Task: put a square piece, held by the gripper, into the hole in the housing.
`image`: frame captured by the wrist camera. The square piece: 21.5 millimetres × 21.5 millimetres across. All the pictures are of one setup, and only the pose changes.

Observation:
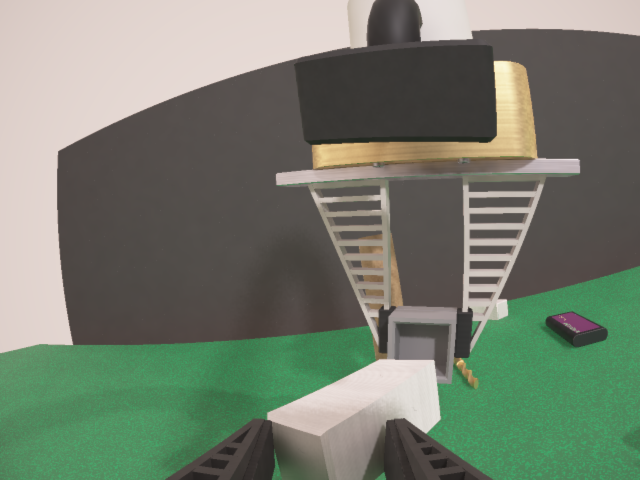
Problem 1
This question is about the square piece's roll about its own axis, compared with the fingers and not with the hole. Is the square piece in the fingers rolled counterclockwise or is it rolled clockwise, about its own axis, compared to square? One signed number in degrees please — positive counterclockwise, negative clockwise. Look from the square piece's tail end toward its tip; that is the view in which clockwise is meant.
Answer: 13
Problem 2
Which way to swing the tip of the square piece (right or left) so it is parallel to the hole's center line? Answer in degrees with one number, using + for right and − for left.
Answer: -20
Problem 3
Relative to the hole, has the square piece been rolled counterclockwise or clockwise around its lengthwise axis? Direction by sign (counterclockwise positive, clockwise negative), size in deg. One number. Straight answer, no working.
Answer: 11
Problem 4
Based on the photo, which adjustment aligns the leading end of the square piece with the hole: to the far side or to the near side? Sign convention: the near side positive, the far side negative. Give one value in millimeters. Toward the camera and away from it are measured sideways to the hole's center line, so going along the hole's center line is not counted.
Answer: 5.2
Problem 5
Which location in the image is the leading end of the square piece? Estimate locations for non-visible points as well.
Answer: (411, 387)
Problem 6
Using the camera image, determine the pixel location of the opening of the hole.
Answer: (420, 351)
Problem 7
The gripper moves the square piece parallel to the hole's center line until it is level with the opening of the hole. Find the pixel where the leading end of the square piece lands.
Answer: (419, 363)
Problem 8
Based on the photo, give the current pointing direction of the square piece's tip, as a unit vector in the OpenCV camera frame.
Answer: [0.70, -0.04, 0.71]

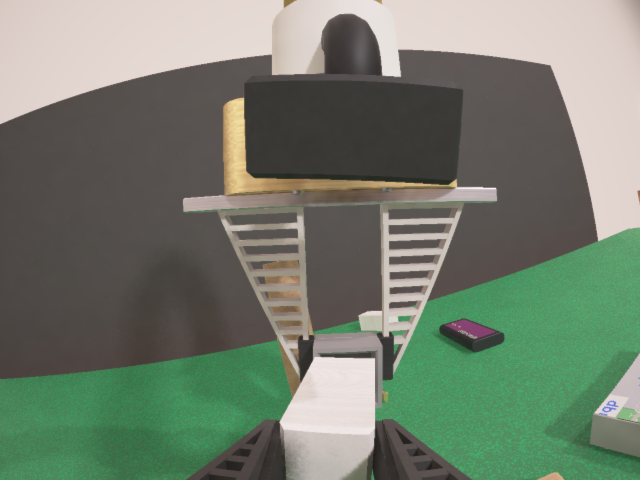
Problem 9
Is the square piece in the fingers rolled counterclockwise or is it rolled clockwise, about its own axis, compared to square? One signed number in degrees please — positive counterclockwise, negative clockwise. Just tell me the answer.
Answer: 0
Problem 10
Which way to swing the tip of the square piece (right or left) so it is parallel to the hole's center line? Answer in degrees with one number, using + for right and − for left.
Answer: -7
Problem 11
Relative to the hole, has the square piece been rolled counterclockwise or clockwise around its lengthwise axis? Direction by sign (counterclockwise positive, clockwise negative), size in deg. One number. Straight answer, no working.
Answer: -2
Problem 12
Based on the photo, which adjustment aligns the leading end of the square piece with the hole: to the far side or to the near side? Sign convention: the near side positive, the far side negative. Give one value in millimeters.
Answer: -3.1
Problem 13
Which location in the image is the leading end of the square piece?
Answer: (344, 383)
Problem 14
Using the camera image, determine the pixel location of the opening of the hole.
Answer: (348, 379)
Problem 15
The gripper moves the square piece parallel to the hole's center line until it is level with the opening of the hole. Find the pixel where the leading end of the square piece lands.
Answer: (343, 373)
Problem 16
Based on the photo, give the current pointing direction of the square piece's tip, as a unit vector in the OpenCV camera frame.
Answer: [0.15, 0.02, 0.99]

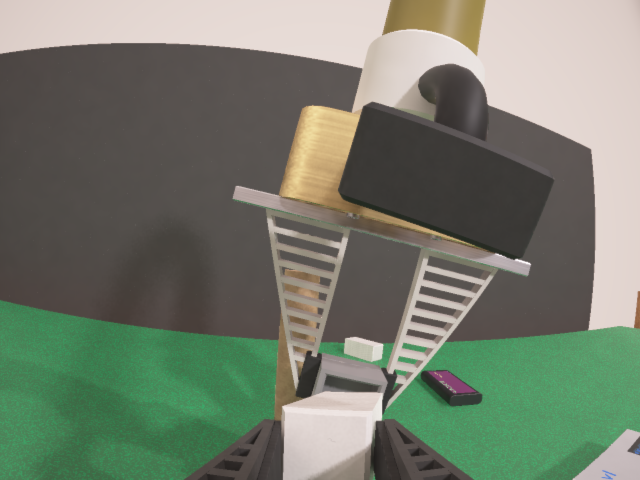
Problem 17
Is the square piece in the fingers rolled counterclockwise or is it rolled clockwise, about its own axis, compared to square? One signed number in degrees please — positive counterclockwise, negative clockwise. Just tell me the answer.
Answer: -2
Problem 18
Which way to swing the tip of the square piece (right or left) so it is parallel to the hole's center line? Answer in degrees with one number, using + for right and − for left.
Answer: -9
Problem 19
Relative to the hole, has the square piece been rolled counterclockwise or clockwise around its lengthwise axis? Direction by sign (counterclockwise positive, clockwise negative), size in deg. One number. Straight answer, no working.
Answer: 15
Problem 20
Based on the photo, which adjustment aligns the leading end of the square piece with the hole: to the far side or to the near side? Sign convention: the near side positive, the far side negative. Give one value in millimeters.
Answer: 0.6
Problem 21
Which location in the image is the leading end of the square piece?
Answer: (352, 419)
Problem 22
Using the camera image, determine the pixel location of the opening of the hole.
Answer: (345, 405)
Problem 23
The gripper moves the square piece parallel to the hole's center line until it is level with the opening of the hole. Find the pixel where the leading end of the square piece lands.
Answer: (350, 406)
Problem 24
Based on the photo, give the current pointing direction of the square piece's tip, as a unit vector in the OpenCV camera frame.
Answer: [0.22, 0.34, 0.91]

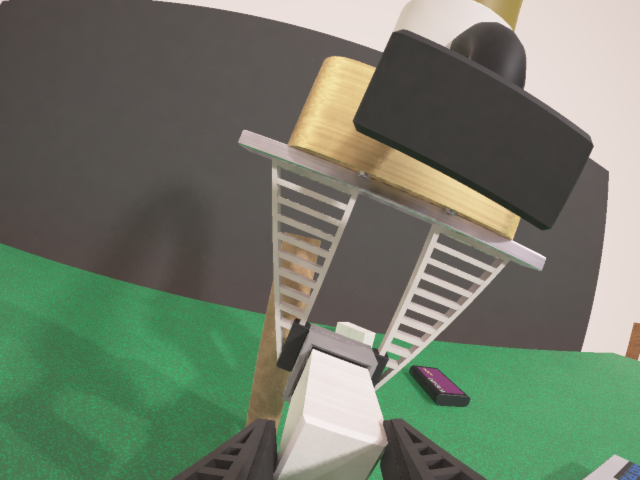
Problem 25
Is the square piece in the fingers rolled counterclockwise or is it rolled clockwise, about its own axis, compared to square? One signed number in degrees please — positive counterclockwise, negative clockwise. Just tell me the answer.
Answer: -22
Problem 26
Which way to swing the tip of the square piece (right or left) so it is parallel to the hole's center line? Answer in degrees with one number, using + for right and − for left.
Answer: 0
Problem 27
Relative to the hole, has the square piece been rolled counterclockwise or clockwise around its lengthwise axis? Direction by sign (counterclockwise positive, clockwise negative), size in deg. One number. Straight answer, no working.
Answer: 0
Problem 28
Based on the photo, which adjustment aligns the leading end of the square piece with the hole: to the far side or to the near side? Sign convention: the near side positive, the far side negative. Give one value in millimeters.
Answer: 0.1
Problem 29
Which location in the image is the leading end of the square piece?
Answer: (329, 383)
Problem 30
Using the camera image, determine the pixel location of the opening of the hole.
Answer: (329, 382)
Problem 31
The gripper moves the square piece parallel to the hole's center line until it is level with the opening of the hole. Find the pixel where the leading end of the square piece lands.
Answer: (329, 383)
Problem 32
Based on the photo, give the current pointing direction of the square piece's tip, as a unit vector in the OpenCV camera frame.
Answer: [0.02, 0.01, 1.00]

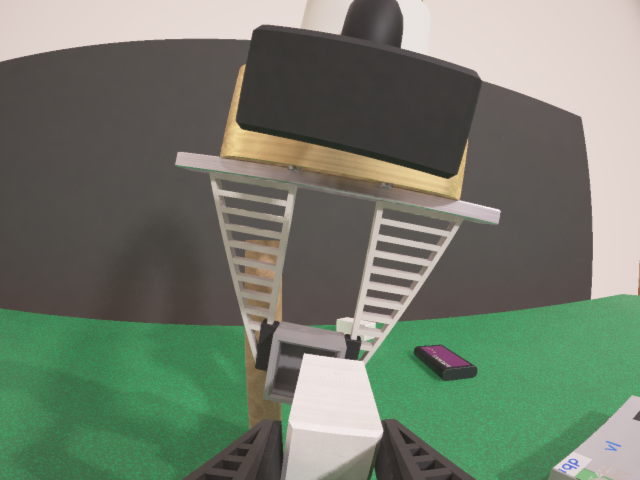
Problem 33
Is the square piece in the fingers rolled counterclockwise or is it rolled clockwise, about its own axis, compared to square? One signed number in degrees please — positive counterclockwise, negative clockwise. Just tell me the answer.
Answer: -8
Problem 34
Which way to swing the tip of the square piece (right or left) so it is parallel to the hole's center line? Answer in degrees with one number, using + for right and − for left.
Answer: 0
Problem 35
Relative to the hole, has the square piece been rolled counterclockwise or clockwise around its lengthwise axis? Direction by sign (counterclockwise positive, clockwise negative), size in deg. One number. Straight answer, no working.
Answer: 2
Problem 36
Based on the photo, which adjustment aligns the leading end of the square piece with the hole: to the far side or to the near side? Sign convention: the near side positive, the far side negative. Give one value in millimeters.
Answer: 1.5
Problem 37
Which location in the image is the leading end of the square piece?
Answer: (329, 383)
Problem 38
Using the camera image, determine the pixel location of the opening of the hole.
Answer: (303, 375)
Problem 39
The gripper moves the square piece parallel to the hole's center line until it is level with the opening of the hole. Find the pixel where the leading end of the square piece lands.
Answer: (329, 380)
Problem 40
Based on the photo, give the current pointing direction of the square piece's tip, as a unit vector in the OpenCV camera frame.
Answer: [0.03, 0.01, 1.00]

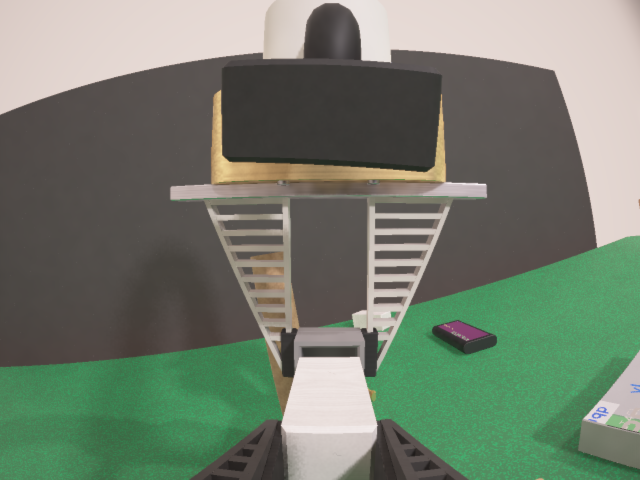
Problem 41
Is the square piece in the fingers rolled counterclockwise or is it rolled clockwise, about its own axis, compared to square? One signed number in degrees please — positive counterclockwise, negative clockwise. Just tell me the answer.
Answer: 0
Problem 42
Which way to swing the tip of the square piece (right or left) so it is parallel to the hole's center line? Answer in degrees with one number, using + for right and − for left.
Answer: 0
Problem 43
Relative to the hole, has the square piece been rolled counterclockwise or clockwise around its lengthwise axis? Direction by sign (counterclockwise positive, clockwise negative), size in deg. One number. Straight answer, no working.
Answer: 0
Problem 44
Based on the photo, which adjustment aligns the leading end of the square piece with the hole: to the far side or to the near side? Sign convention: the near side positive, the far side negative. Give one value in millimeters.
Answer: 0.0
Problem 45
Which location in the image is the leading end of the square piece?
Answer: (329, 383)
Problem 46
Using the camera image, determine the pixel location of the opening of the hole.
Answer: (329, 374)
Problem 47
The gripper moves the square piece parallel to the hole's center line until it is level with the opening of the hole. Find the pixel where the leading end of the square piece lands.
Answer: (329, 374)
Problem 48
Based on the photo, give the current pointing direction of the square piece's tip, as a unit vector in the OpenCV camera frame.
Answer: [0.03, 0.01, 1.00]

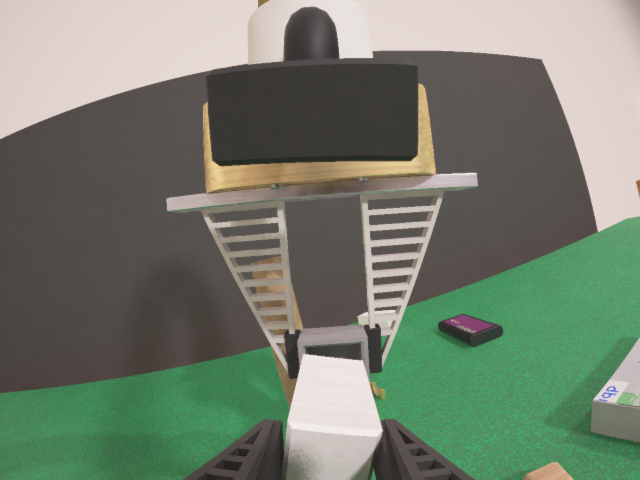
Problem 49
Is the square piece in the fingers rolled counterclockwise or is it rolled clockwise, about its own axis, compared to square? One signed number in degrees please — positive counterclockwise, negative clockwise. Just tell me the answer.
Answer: -7
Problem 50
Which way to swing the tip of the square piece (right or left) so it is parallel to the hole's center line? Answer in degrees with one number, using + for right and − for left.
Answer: 0
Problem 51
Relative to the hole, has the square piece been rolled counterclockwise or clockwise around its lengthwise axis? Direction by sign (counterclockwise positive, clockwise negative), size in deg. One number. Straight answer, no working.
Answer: -11
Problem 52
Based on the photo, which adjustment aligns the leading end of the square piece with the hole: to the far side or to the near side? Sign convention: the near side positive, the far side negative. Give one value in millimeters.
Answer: 0.7
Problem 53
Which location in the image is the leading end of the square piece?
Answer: (329, 383)
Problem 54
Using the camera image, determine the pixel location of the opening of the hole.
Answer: (334, 372)
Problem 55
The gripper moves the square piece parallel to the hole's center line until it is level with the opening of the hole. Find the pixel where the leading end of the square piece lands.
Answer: (329, 373)
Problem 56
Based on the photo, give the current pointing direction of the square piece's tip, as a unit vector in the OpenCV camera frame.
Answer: [0.03, 0.01, 1.00]
